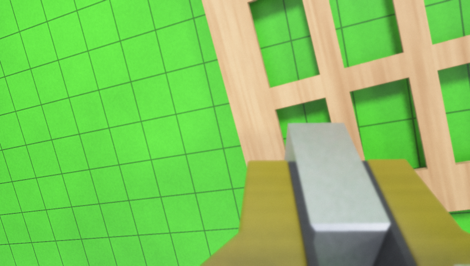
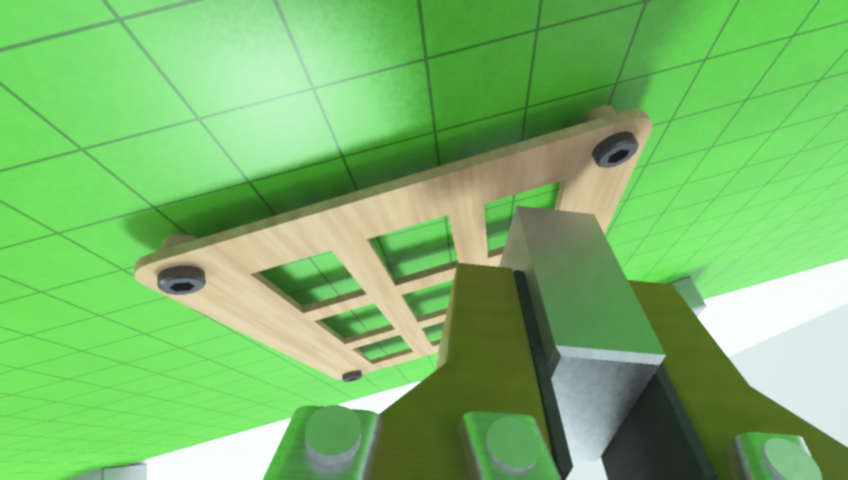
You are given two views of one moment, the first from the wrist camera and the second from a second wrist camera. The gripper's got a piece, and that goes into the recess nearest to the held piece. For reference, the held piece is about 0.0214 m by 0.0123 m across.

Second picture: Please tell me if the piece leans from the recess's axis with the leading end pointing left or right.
right
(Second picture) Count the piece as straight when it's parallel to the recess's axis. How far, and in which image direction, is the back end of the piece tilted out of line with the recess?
4° to the left
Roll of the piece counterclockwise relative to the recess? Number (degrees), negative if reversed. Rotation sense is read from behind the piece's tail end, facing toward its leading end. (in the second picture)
-19
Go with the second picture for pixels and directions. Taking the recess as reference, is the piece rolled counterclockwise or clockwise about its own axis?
clockwise
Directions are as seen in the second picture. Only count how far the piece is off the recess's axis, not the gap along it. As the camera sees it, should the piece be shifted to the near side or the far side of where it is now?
the far side
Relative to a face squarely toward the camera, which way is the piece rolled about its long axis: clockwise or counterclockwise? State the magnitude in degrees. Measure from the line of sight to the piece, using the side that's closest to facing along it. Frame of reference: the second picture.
clockwise, 27°
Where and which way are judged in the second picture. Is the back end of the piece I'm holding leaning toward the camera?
Yes.
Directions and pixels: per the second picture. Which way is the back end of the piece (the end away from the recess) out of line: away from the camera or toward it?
Toward it
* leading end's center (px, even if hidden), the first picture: (309, 157)
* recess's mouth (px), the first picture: (309, 145)
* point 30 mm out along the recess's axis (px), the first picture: (292, 183)
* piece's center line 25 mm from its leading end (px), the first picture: (334, 247)
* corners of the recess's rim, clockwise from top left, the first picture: (274, 109), (325, 97), (345, 181), (294, 189)
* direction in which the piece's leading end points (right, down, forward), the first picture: [0.00, -0.59, 0.81]
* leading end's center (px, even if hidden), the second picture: (536, 260)
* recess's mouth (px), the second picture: (522, 223)
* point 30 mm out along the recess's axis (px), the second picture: (590, 394)
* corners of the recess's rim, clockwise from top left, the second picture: (484, 204), (566, 179), (552, 239), (487, 258)
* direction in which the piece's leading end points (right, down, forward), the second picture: [0.00, -0.59, 0.81]
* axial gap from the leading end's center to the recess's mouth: 8 mm
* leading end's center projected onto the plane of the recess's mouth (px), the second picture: (520, 220)
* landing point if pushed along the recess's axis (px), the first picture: (312, 149)
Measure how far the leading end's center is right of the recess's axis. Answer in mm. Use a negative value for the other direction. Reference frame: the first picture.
1
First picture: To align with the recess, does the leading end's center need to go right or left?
left
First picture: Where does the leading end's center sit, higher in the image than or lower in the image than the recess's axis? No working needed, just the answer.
lower
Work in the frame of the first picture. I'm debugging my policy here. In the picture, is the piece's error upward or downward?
Downward
